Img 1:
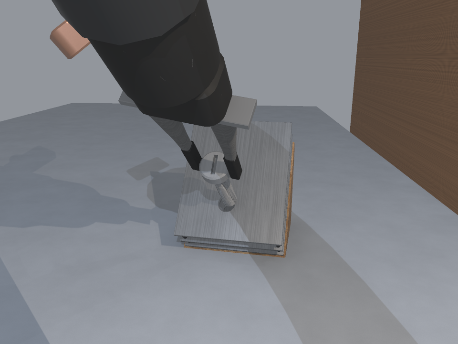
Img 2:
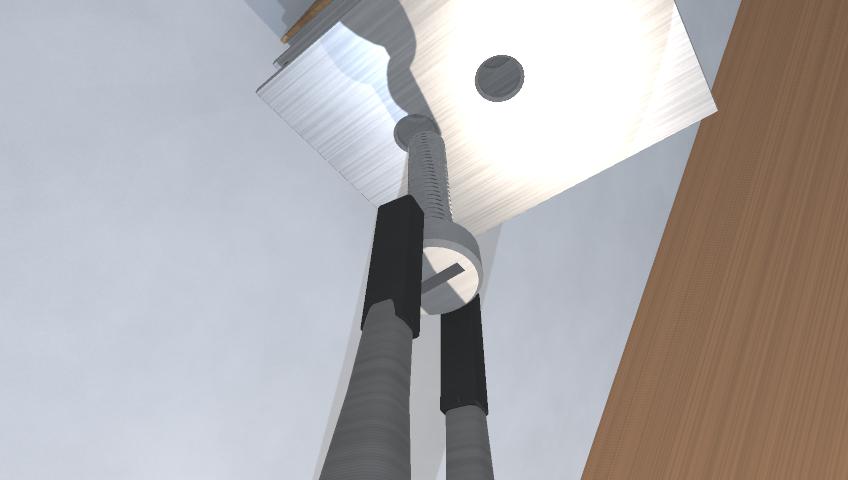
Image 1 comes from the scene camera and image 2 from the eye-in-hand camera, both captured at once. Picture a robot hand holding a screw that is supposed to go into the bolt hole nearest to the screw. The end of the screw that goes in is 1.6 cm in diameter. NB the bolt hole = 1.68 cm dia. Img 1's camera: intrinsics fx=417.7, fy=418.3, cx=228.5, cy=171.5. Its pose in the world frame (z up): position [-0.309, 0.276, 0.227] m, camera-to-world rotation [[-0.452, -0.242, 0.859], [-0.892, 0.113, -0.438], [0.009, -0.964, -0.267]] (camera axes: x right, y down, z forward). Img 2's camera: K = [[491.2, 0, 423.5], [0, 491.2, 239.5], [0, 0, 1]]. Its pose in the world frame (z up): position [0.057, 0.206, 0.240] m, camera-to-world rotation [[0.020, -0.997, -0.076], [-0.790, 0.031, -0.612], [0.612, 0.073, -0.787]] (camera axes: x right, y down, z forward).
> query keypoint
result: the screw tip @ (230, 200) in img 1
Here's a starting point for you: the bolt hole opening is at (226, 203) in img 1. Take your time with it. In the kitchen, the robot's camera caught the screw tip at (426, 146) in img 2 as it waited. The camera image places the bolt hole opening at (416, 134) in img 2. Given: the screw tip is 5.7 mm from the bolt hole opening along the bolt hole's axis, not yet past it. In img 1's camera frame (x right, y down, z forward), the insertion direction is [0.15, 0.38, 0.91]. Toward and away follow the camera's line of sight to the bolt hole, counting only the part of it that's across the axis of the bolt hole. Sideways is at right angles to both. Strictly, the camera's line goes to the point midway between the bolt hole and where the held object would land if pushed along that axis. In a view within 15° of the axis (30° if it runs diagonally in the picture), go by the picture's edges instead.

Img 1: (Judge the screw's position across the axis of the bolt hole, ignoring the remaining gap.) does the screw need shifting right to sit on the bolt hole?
no
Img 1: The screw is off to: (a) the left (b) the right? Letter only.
b
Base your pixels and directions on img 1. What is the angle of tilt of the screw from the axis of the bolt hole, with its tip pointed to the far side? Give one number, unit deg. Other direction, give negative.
-5
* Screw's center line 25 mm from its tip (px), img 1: (225, 190)
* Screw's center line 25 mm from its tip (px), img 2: (428, 177)
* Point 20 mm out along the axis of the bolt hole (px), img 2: (414, 160)
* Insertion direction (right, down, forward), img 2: [0.03, -0.68, 0.73]
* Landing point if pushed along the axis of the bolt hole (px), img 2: (427, 139)
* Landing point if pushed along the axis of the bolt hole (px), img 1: (230, 201)
